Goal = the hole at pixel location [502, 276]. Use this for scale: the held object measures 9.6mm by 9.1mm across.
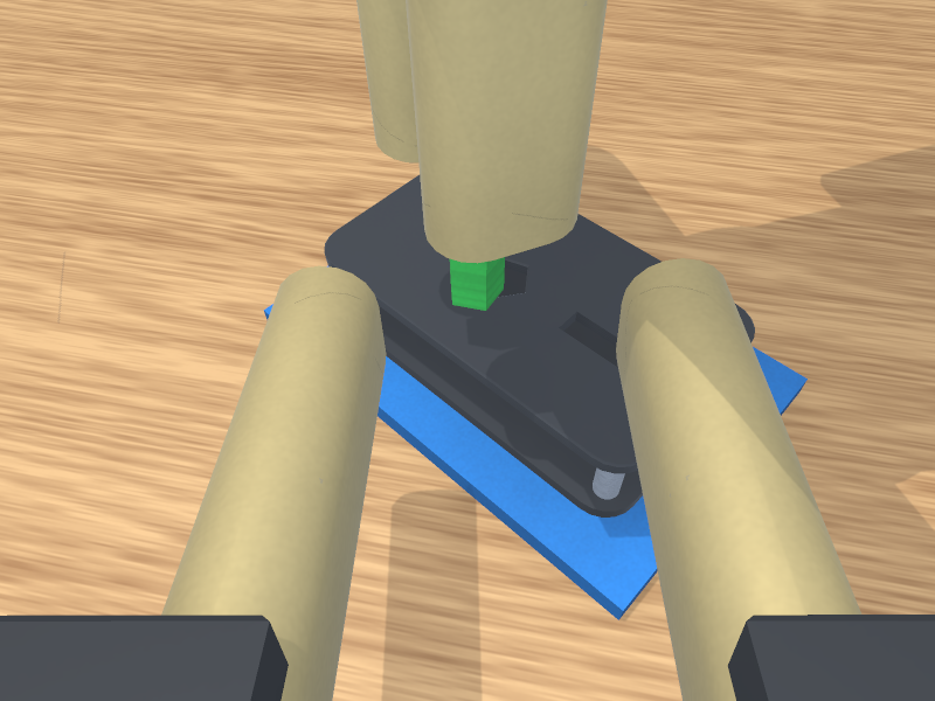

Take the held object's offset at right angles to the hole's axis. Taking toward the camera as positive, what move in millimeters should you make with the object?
-14.4 mm

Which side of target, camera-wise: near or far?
Near.

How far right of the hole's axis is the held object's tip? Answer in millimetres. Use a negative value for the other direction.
-5.0

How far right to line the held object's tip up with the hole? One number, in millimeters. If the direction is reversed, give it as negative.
+5.0

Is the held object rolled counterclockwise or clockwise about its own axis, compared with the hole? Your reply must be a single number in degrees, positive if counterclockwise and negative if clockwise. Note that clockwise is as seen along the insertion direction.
-25

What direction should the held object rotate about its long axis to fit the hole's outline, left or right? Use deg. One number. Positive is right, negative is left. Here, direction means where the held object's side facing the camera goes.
+25

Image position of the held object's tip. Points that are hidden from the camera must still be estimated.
(474, 293)

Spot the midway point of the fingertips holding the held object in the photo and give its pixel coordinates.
(470, 172)

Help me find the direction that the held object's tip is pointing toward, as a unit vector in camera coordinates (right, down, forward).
[0.01, 0.61, 0.79]

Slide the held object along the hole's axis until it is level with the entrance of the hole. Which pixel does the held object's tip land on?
(475, 333)

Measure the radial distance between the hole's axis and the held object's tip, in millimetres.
15.3 mm
